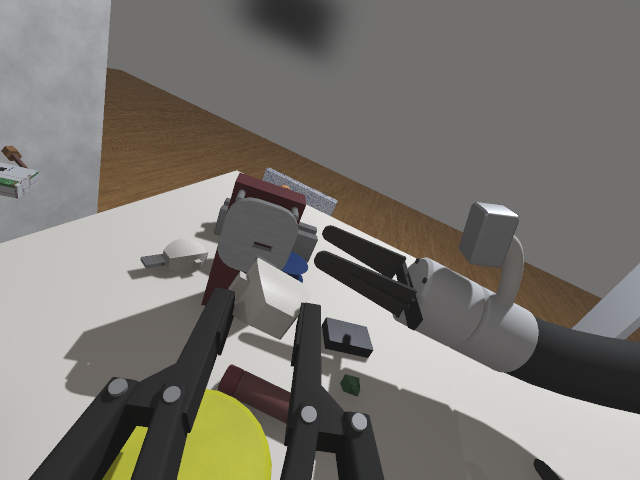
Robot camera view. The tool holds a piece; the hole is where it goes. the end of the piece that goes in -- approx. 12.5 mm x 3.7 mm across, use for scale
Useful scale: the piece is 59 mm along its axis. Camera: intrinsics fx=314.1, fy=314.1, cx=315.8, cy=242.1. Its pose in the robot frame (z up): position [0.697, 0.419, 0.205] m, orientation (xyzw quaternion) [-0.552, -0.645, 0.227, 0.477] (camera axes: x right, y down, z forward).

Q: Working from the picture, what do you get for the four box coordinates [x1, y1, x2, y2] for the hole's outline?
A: [252, 242, 272, 252]
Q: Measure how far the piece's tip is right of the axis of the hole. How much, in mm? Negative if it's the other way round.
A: 3.0
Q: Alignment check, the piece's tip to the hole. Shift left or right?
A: Left
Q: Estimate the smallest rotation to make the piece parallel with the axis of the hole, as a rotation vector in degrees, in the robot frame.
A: [0, 12, -4]
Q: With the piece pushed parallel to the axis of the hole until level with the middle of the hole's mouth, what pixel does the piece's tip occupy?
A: (270, 222)
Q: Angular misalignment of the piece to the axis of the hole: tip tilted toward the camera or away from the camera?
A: Away
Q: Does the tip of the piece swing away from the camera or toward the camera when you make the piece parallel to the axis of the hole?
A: Toward
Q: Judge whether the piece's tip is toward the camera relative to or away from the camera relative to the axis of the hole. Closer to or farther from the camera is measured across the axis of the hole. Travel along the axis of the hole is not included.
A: Toward
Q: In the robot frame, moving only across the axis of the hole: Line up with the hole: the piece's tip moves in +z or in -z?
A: -z
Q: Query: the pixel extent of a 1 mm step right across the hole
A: 1.4
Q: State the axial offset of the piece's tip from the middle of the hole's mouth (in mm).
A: 51.0 mm
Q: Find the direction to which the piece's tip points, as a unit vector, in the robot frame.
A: [-0.98, -0.07, -0.21]
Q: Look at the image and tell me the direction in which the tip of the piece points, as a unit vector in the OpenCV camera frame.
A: [-0.20, -0.33, 0.92]
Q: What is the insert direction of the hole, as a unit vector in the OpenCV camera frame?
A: [-0.06, -0.50, 0.87]
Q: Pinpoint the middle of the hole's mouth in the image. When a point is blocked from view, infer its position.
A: (262, 247)
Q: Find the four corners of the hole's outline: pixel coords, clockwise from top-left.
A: (254, 242), (272, 247), (270, 252), (252, 247)
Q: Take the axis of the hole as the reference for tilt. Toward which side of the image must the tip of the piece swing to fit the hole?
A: Right
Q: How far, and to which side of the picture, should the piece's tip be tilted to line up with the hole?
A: 6° to the right
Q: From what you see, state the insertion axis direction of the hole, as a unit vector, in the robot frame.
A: [-1.00, 0.00, 0.00]
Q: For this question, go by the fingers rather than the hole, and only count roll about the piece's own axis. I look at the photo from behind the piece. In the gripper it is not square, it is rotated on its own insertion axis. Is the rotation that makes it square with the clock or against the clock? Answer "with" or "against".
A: against
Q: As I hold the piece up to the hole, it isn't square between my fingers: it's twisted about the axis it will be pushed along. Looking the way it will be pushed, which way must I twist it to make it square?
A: Counterclockwise
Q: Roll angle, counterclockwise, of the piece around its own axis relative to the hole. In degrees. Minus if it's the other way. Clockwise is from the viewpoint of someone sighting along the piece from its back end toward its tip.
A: -16
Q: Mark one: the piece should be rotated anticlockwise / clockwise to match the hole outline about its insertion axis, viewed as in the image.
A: anticlockwise
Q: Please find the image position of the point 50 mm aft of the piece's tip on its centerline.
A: (271, 309)
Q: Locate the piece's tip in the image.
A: (265, 262)
